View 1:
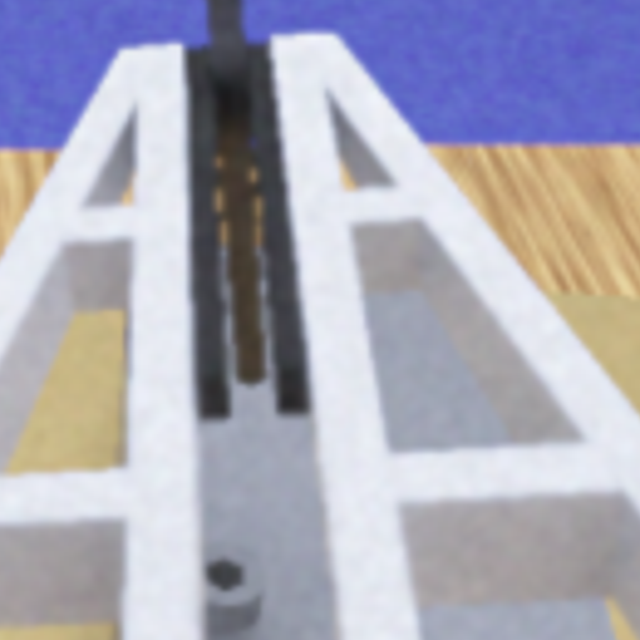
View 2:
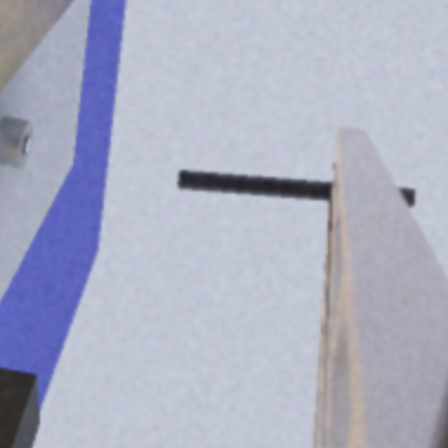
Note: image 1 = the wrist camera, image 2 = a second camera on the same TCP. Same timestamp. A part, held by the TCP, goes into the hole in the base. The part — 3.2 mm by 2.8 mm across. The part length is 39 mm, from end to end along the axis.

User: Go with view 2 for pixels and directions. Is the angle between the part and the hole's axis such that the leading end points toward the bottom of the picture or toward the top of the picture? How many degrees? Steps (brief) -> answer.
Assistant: Leading end at [178, 179]
30 mm back along its center line: [361, 194]
If it were straight, that would be at [355, 218]
The difference has a component of 25.3 px toward the top of the picture
At about 6.05 px/mm, that's 25.3 / 6.05 = 4.2 mm
Its rear end leans asin(4.2 / 30) = 8° that way, so its leading end points toward the bottom of the picture
So: down, 8 degrees
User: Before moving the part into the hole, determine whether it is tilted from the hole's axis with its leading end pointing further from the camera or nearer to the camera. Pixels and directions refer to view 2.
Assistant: further
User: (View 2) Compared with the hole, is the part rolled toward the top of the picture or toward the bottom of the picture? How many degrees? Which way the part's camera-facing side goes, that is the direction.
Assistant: Can't tell exactly from this view: somewhere between 30 degrees up and 13 degrees down. A closer look or another angle would help.
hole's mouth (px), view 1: [224, 572]
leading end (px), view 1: [251, 376]
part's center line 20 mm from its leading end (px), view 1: [237, 187]
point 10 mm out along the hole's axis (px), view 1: [234, 498]
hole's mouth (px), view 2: [26, 145]
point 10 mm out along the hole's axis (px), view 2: [87, 159]
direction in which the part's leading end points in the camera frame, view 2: [-1.00, -0.08, -0.02]
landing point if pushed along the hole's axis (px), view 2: [26, 145]
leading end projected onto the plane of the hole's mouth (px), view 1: [224, 573]
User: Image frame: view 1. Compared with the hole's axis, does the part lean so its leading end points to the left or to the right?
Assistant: right
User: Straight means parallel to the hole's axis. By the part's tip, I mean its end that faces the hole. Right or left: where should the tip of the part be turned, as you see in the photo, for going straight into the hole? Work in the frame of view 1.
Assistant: left
